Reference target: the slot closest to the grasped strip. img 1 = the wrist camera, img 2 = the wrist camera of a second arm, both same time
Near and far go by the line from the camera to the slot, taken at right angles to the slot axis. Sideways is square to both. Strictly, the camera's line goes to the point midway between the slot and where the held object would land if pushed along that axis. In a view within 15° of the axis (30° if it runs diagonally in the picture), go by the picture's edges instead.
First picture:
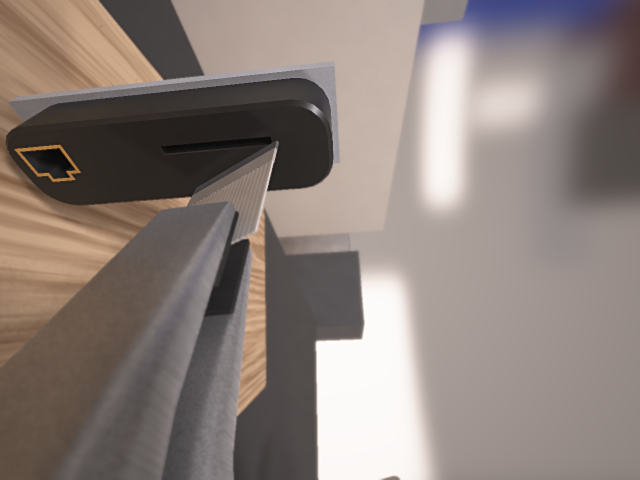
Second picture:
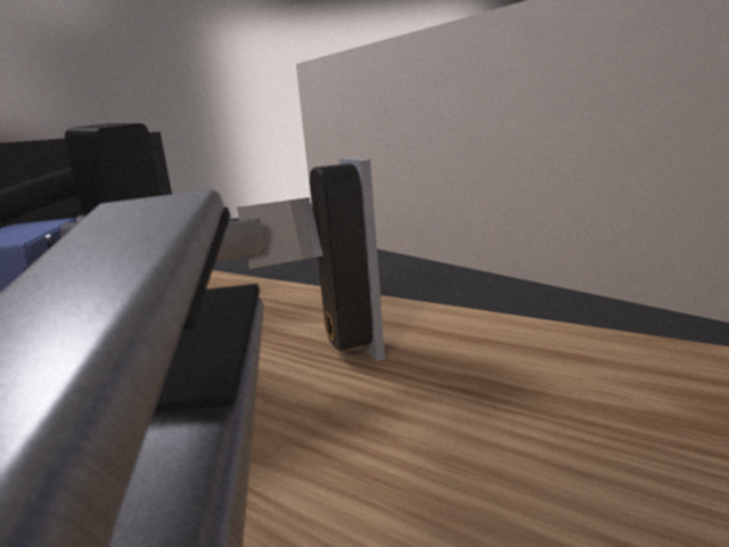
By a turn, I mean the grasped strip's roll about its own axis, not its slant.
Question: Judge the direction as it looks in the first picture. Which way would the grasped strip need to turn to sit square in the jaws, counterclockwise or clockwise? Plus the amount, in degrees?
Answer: clockwise, 22.7°

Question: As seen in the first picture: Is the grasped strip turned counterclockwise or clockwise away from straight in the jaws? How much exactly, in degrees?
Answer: counterclockwise, 22.7°
